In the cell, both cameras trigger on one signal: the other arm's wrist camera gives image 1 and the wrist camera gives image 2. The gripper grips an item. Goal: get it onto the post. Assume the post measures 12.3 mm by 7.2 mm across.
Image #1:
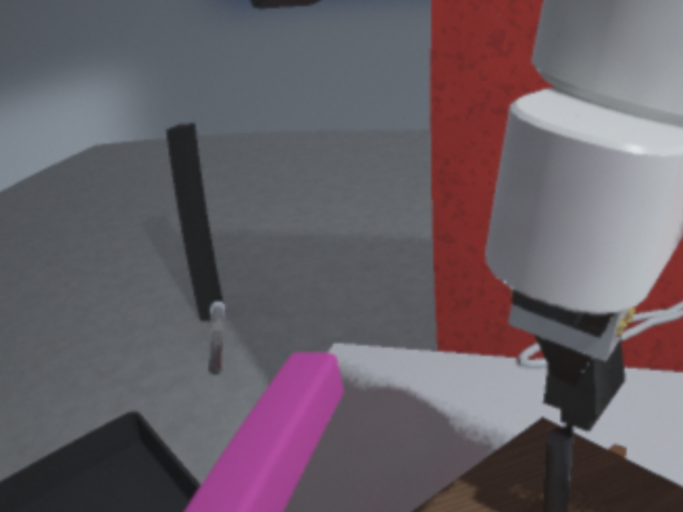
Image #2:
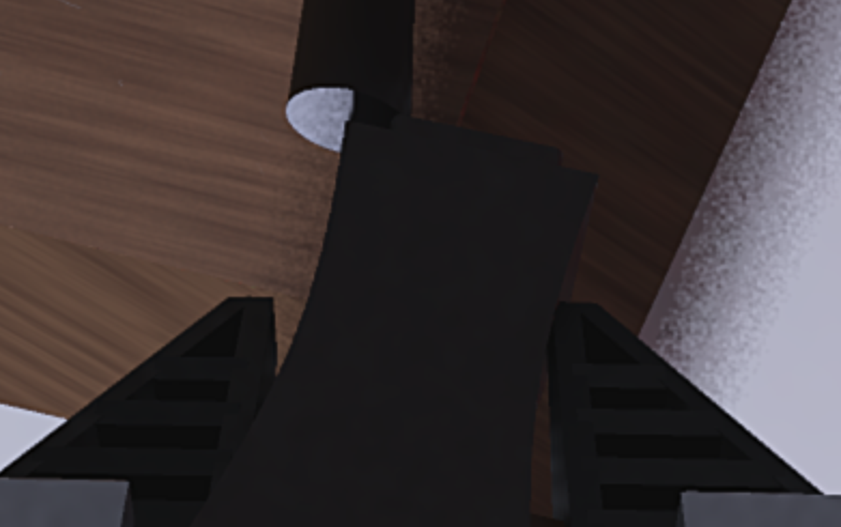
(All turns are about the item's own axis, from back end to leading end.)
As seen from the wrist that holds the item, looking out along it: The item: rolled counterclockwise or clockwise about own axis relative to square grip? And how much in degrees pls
clockwise, 8°

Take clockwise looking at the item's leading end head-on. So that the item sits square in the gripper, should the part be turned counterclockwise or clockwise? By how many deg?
clockwise, 8°

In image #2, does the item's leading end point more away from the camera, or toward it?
away
